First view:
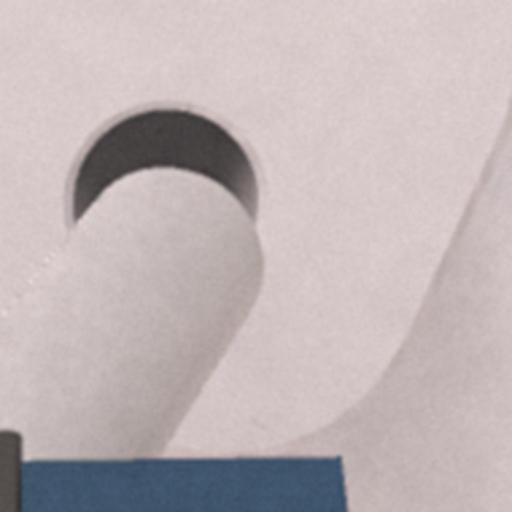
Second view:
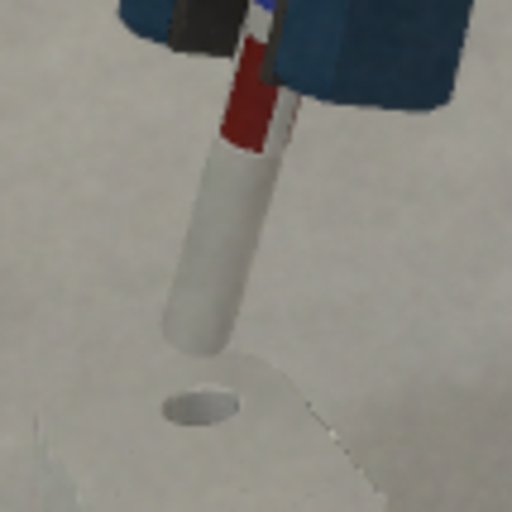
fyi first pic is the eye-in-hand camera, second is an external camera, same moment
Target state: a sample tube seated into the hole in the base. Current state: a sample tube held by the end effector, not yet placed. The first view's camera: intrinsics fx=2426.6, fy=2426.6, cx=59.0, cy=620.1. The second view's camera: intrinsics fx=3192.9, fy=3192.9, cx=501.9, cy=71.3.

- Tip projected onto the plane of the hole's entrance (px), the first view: (170, 208)
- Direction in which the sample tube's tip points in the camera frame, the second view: [-0.27, 0.84, 0.46]
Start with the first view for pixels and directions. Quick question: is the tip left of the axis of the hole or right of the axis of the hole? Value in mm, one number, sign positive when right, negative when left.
0.2
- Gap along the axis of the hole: 9.1 mm
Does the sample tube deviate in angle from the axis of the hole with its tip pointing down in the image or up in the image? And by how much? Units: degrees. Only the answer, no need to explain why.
Up, 9.4°
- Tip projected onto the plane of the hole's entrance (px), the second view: (201, 404)
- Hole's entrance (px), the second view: (201, 405)
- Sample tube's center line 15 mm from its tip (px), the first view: (77, 389)
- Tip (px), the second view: (194, 337)
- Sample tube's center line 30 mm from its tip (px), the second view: (253, 129)
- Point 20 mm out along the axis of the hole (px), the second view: (185, 257)
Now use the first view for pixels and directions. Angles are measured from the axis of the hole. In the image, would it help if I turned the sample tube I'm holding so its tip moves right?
No
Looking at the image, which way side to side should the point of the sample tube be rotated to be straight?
Left
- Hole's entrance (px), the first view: (166, 204)
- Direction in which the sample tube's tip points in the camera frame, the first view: [0.31, -0.50, 0.81]
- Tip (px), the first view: (177, 250)
